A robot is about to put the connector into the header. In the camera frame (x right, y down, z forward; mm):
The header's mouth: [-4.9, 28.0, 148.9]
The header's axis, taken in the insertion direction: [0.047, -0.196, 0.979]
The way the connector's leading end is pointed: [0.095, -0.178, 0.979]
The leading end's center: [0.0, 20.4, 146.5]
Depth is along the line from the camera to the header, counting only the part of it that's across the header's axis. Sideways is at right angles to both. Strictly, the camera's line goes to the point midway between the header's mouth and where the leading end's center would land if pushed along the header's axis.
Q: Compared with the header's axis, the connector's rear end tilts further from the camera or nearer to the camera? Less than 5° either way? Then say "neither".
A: neither

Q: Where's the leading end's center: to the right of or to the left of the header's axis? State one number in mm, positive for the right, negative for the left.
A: 3.6

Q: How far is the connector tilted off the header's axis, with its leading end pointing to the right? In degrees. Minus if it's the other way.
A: 3

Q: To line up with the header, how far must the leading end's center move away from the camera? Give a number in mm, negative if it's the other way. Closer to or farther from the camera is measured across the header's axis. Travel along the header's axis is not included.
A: 8.7
